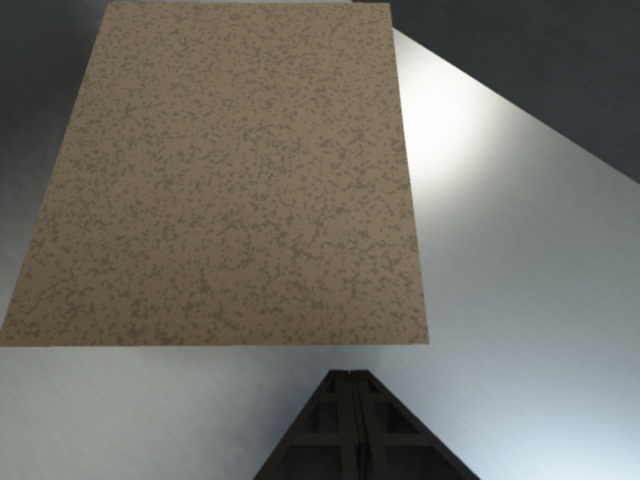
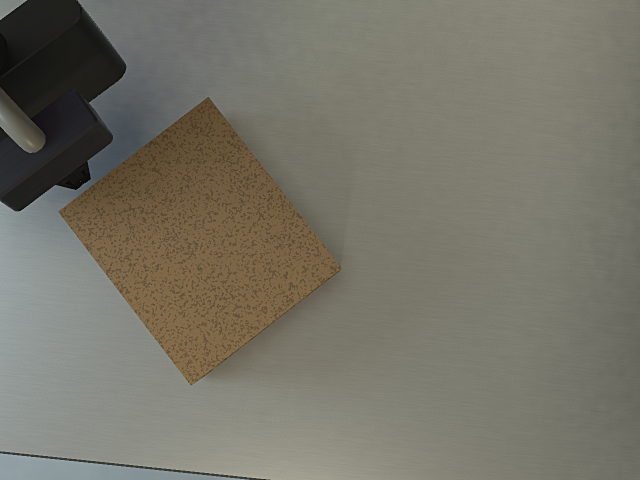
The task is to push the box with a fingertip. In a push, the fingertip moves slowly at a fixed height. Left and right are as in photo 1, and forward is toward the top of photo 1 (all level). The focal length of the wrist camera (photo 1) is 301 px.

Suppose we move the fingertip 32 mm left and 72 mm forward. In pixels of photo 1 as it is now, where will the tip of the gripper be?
(262, 190)

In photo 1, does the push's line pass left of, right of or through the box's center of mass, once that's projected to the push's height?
Through it

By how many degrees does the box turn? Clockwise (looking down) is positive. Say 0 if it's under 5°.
0

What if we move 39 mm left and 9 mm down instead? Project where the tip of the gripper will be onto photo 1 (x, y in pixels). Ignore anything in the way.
(236, 385)

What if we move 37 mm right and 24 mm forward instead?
(451, 314)
